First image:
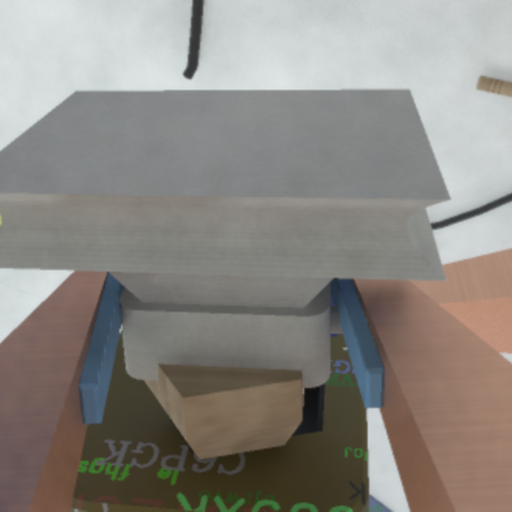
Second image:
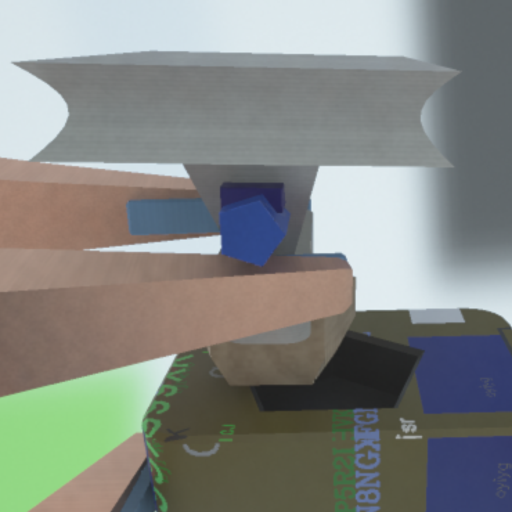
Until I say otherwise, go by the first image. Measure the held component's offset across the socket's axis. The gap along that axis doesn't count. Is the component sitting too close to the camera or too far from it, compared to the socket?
Too close

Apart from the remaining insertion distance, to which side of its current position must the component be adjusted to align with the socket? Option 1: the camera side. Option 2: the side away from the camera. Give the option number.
2

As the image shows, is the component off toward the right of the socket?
No

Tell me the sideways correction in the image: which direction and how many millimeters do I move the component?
Right, 2.1 mm

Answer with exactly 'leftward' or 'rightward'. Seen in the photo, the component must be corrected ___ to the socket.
rightward

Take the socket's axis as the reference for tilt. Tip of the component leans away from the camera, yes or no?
No
